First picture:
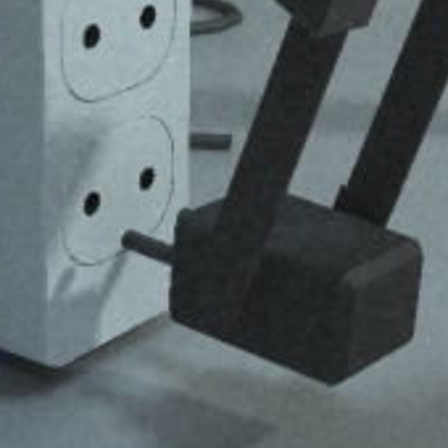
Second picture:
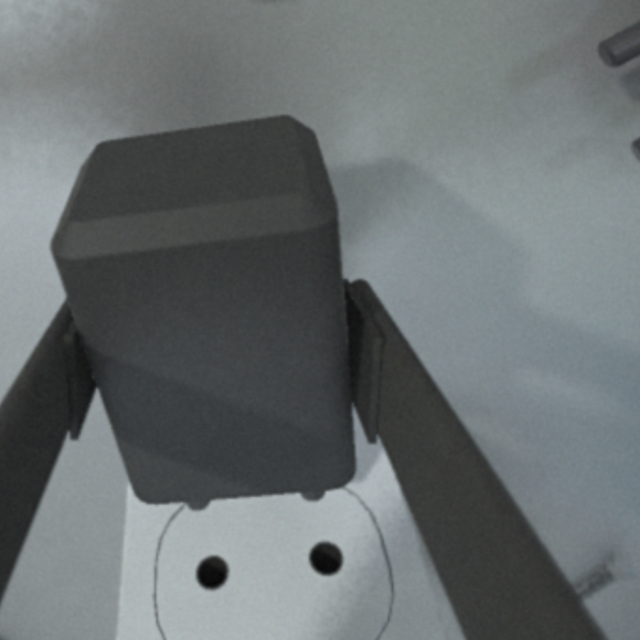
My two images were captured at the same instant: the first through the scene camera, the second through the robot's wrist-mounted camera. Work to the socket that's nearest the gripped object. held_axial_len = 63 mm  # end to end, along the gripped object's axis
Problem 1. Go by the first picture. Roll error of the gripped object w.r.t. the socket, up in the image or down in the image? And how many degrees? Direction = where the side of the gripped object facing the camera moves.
2° up
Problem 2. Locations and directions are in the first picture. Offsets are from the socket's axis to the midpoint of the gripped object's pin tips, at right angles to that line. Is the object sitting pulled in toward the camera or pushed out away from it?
Pushed out away from the camera, 3 mm.
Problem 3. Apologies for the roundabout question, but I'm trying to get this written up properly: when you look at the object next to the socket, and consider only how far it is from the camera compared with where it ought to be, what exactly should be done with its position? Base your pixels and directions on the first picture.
Move it closer to the camera
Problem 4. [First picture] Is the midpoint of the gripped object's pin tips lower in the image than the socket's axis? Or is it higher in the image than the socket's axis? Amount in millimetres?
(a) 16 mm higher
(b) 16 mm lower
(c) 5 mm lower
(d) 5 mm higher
c
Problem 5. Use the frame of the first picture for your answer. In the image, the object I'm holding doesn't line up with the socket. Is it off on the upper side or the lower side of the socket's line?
lower
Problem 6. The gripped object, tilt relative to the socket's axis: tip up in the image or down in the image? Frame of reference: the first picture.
up
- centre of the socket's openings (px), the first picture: (120, 190)
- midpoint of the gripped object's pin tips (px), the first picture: (154, 226)
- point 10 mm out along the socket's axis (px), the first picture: (154, 201)
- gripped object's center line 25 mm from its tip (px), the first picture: (242, 260)
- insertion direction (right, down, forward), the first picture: [-0.86, -0.21, 0.46]
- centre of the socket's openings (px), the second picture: (268, 565)
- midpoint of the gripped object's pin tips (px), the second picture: (255, 496)
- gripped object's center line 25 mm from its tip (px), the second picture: (234, 389)
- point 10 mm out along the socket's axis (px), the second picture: (260, 532)
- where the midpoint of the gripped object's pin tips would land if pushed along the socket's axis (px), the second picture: (262, 528)
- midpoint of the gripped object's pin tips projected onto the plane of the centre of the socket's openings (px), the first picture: (120, 216)
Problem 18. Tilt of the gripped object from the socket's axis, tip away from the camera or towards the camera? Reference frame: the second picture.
towards
